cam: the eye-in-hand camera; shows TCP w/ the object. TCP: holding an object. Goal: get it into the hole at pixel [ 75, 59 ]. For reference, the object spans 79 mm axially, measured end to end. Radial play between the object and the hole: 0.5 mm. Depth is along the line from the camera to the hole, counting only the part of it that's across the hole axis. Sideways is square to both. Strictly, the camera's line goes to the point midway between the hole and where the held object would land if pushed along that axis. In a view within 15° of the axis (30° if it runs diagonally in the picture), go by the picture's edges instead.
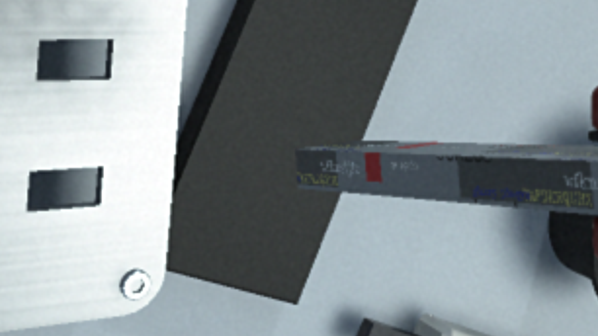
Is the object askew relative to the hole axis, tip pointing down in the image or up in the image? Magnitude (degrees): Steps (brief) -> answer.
Tip at (328, 163)
50 mm back along its center line: (522, 174)
If it were straight, that would be at (518, 257)
The difference has a component of 75.4 px up in the image
At about 8.09 px/mm, that's 75.4 / 8.09 = 9.3 mm
Its back end leans asin(9.3 / 50) = 11° that way, so its tip points down in the image
=> down, 11 degrees
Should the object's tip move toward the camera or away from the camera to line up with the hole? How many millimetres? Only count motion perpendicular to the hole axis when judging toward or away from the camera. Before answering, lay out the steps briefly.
Tip at (328, 163), hole at (75, 59)
Gap along the axis ≈ 39.0 mm
Pushed straight in, it lands at (226, 112)
Its miss has a component of 157.1 px away from the camera
Scale that way ≈ 5.32 px/mm
Offset = 157.1 / 5.32 = 29.5 mm
=> toward, 29.5 mm
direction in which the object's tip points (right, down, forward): [-0.60, 0.12, 0.79]
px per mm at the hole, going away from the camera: 5.7
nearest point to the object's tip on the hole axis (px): (162, 106)
